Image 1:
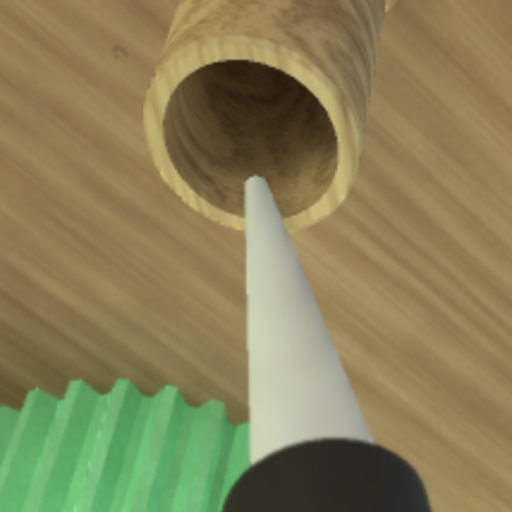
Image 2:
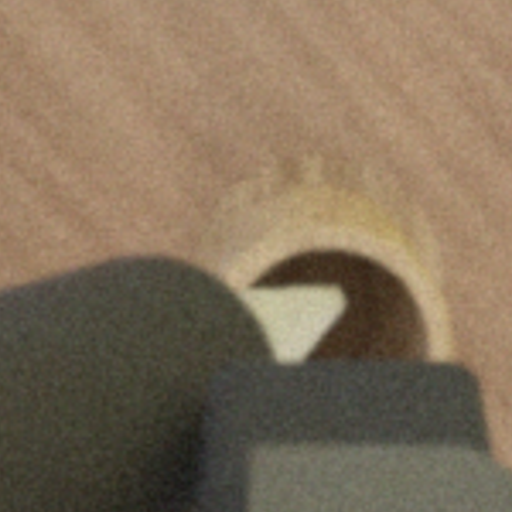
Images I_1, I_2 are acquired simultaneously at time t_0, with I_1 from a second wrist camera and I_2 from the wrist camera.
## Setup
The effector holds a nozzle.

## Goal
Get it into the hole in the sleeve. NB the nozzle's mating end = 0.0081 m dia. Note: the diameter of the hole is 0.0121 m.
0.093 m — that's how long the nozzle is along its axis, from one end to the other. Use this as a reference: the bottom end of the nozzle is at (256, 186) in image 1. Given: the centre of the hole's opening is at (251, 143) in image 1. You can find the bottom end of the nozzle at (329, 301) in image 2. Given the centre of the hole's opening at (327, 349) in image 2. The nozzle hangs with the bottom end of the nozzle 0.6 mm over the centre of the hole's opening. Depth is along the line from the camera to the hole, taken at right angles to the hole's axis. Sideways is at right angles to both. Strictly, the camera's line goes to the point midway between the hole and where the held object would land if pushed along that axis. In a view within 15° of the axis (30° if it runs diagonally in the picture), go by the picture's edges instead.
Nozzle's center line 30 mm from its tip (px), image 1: (314, 464)
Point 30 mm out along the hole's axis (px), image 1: (178, 425)
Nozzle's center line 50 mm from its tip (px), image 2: (15, 459)
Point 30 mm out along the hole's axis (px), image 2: (343, 447)
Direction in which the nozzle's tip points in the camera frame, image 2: [0.25, -0.21, 0.95]
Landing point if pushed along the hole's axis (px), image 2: (329, 300)
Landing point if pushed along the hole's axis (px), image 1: (257, 181)

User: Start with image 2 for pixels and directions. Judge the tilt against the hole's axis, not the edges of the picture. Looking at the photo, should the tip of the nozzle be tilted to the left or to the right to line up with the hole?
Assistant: To the left.

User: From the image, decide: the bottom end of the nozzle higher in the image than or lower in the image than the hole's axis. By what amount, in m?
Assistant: Higher, 0.0029 m

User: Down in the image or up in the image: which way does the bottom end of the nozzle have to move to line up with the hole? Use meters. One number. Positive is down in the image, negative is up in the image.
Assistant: 0.0029

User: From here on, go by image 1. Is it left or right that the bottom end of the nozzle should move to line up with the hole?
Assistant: Left
